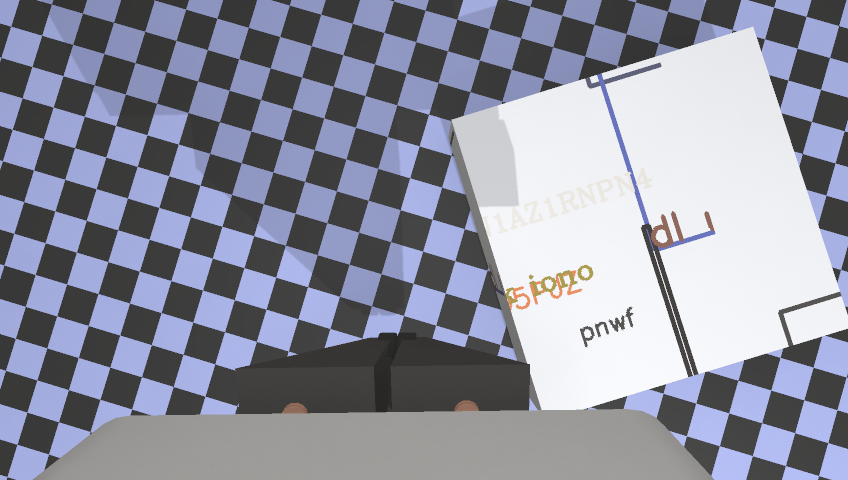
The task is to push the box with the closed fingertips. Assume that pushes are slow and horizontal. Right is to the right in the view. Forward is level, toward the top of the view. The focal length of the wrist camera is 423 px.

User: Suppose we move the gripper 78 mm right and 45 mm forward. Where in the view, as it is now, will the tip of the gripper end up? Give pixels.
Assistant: (647, 214)

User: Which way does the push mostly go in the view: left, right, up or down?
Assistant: right

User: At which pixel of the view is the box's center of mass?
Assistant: (632, 224)

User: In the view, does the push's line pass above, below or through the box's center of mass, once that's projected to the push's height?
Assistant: Through it

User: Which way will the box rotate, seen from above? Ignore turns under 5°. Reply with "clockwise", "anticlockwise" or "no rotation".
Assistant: no rotation
